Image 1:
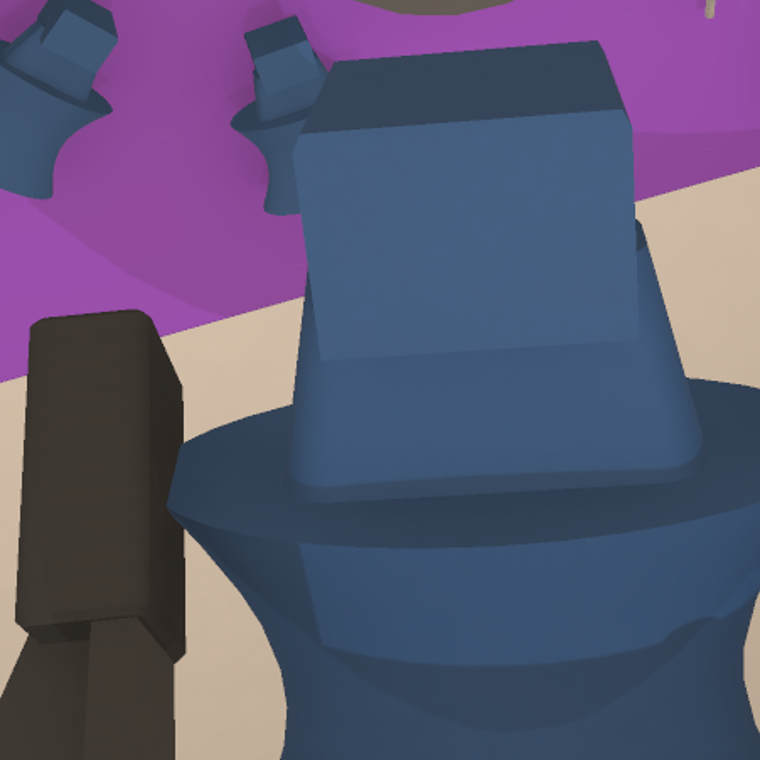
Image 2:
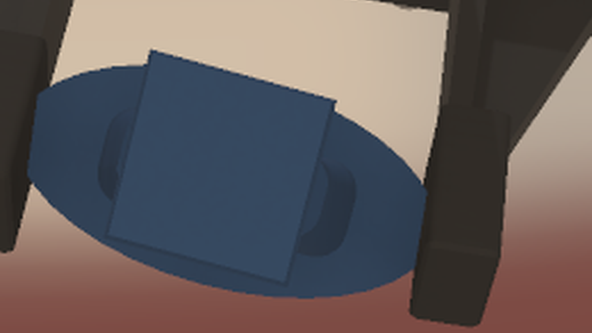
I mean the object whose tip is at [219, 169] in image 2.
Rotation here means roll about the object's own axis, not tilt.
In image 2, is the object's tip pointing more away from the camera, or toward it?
toward
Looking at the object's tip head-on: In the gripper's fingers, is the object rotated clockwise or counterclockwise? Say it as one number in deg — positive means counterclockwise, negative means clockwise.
-5.9
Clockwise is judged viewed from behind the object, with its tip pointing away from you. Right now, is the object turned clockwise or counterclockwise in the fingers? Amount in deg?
5.9° counterclockwise
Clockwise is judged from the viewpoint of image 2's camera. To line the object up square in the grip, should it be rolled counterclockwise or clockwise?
counterclockwise
